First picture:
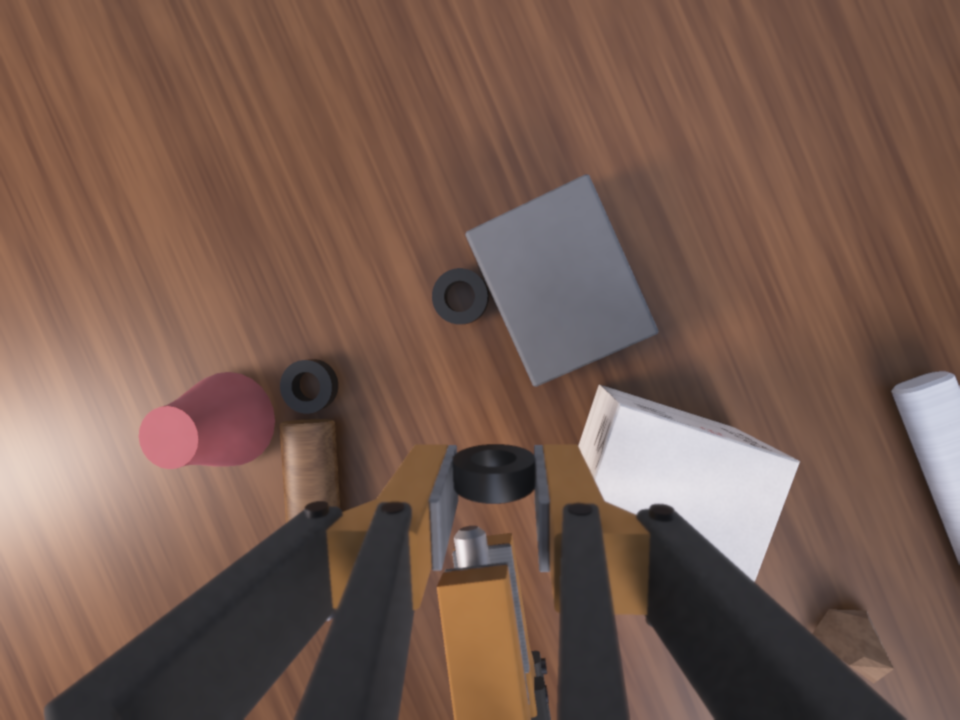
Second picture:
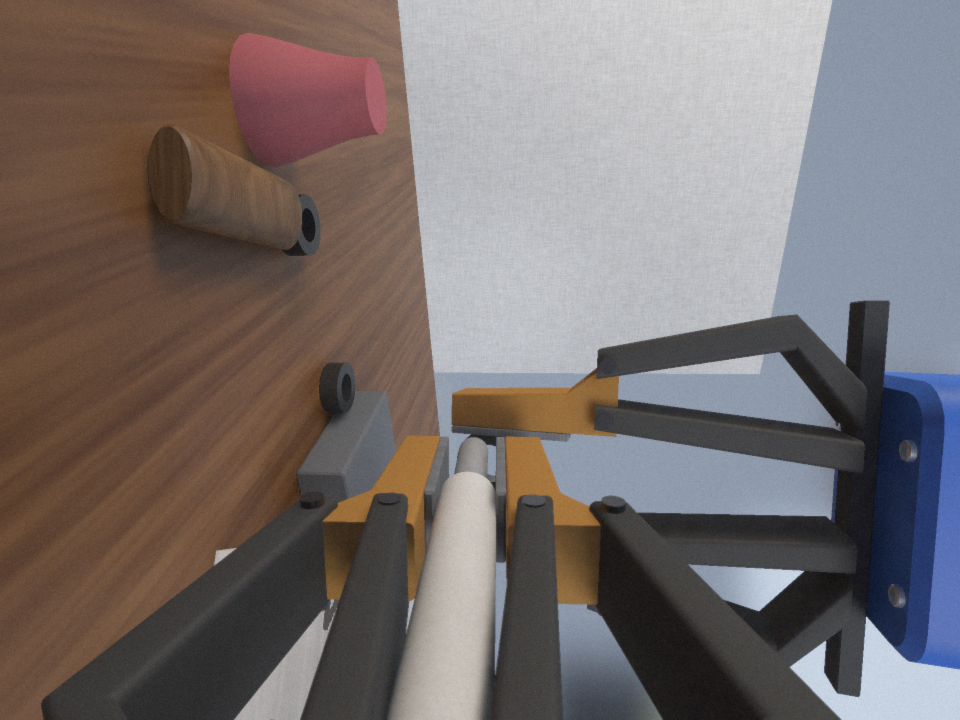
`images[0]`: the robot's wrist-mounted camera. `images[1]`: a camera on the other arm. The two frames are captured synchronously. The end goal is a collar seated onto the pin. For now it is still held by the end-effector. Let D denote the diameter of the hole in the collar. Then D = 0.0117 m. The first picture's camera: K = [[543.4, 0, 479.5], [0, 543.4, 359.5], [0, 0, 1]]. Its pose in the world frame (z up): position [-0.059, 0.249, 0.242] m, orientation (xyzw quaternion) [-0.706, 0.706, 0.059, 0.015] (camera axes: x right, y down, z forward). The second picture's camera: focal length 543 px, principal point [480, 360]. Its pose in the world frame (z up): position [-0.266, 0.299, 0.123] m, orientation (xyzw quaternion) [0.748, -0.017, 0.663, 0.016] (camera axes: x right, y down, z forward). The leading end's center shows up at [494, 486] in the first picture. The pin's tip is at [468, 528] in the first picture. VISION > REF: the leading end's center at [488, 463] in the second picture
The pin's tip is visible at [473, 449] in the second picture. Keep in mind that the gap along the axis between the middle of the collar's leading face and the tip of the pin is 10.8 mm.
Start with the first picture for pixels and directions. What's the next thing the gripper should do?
Tilt the collar's back end 6° to the left and 13° further from the camera, pivoting on its leading end. Move the collar 8.2 mm to the left and 5.3 mm further from the camera. Then guide it straight on.
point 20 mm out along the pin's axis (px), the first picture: [457, 453]
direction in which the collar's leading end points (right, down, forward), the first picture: [0.03, 0.98, 0.19]
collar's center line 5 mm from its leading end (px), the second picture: [492, 459]
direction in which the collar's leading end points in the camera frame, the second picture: [-0.25, 0.05, -0.97]
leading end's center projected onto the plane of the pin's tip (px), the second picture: [488, 478]
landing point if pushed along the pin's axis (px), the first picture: [500, 528]
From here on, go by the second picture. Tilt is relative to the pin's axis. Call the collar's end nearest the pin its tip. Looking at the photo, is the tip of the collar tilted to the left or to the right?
To the left.
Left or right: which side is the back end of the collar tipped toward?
Right
